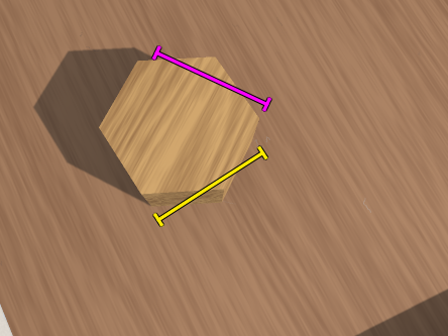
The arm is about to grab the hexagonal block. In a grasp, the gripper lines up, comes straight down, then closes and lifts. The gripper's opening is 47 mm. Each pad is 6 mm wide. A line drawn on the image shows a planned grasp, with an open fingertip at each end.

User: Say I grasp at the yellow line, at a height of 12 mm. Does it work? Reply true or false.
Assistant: false
